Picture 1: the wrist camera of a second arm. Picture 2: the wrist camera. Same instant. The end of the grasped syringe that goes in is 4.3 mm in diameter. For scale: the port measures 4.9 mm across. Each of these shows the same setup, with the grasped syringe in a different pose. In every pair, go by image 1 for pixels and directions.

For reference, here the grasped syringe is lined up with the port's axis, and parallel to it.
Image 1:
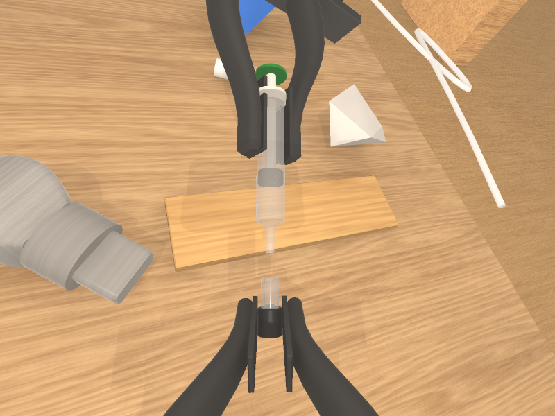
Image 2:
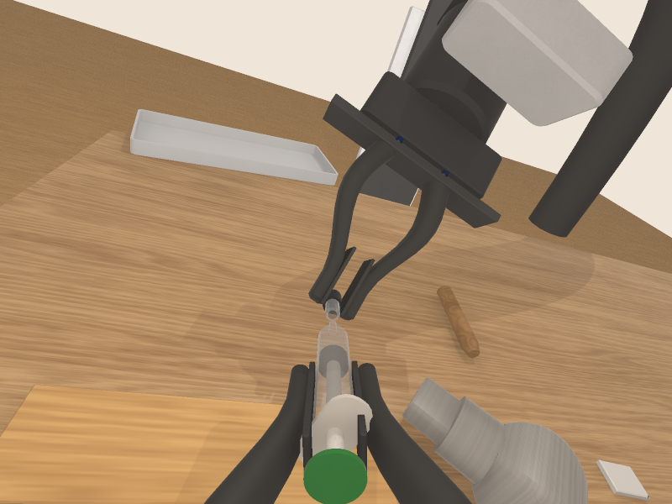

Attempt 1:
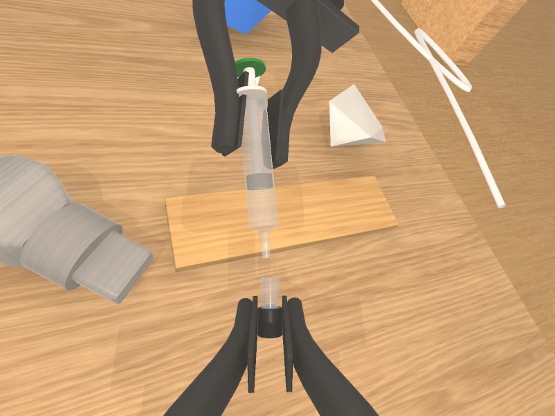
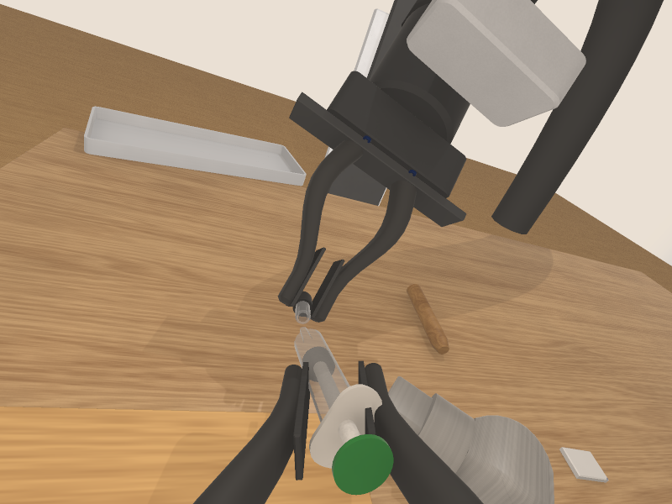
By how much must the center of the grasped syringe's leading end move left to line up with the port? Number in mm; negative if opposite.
-1.6

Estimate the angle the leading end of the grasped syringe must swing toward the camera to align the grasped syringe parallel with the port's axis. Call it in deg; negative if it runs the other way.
7.7
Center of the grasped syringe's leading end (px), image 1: (266, 257)
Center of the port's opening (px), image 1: (270, 277)
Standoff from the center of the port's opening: 8.4 mm

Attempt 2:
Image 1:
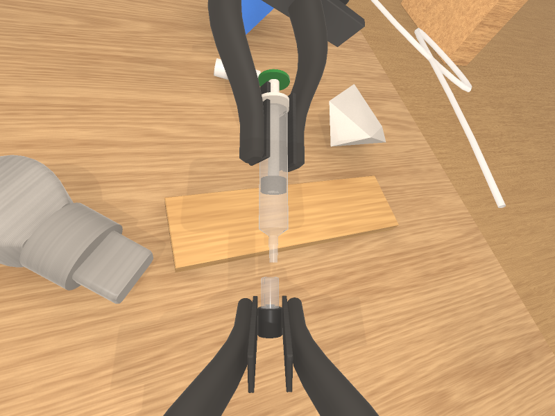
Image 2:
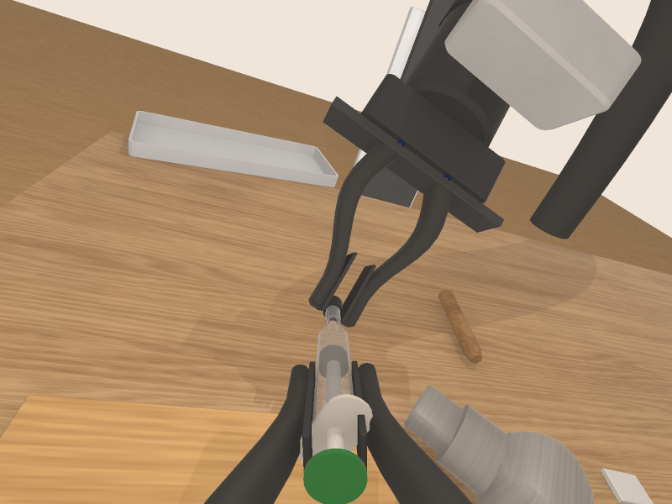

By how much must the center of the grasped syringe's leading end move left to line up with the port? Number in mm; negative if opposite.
1.4

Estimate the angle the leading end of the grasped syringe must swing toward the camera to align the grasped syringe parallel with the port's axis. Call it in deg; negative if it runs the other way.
0.0
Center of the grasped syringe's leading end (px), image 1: (273, 262)
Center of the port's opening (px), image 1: (270, 277)
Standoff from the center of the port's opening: 6.4 mm

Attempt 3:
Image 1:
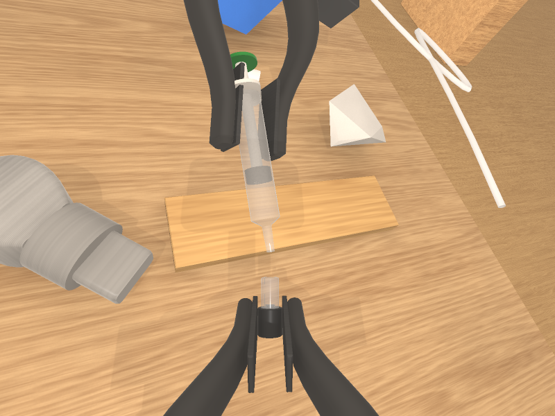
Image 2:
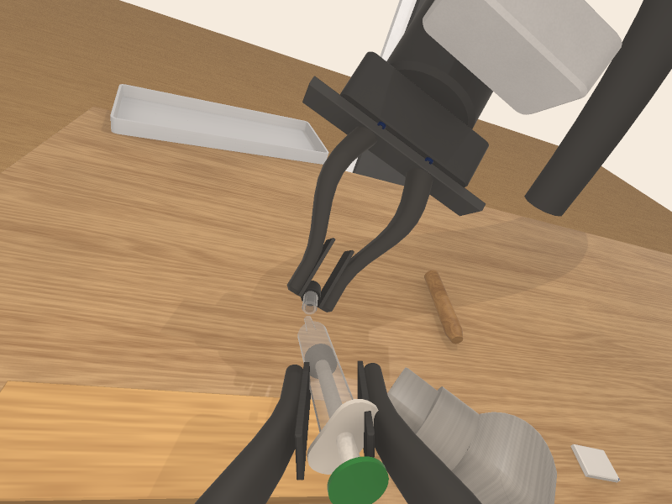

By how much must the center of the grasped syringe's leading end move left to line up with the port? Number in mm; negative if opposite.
0.2

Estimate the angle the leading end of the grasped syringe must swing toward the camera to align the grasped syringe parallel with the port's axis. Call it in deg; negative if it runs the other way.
6.8
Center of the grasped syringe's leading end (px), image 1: (270, 251)
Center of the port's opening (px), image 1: (270, 277)
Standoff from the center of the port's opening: 11.2 mm
